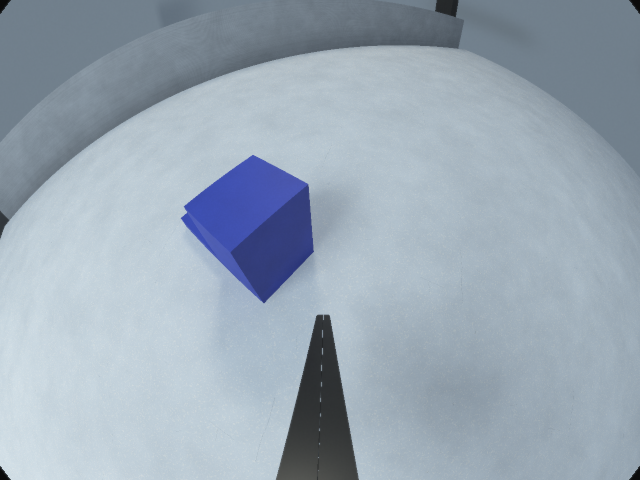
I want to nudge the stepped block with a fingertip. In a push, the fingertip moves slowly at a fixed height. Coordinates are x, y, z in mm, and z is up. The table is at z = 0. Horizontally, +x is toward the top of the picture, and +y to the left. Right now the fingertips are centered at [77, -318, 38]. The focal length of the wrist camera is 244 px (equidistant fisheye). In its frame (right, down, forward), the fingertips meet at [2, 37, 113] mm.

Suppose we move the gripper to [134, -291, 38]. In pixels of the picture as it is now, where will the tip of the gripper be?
[276, 223]

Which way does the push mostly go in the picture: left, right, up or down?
up

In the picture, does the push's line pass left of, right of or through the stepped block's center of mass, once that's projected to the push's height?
Right of it

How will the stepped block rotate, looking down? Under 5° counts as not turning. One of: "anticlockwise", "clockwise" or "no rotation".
anticlockwise
